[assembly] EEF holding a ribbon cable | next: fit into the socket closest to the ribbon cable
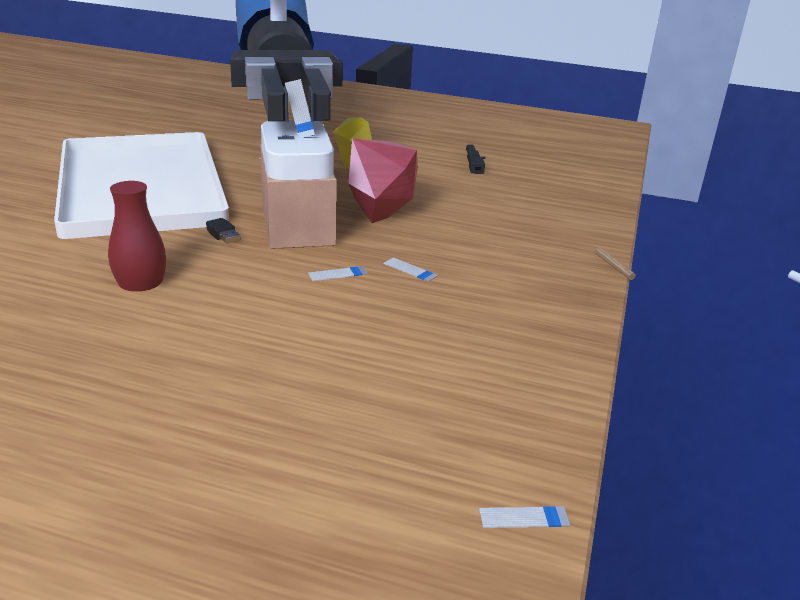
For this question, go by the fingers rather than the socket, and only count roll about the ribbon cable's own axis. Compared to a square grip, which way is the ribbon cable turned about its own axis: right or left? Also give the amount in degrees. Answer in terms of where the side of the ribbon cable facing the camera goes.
Unclear from this view: probably between 20 deg left and 9 deg right. I'd look again from closer, or from another side.
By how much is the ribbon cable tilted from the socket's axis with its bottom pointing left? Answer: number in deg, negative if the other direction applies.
-14
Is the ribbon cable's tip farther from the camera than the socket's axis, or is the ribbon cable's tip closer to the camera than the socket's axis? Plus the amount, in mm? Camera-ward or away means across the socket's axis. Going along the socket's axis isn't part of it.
2.6 mm closer
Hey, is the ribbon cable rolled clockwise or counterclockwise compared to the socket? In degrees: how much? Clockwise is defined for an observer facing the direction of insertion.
Unclear from this view: probably between 26 deg clockwise and 3 deg counterclockwise. I'd look again from closer, or from another side.
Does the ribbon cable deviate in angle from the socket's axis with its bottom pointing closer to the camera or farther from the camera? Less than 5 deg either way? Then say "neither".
Closer
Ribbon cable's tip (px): (306, 136)
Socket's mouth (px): (312, 137)
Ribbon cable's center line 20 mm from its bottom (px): (299, 109)
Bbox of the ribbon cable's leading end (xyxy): [298, 134, 314, 138]
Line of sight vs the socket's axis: 71 deg
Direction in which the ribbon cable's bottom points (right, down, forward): [0.21, 0.91, 0.35]
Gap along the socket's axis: 1.5 mm
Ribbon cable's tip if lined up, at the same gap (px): (312, 135)
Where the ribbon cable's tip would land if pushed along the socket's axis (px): (306, 138)
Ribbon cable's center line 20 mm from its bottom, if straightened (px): (306, 109)
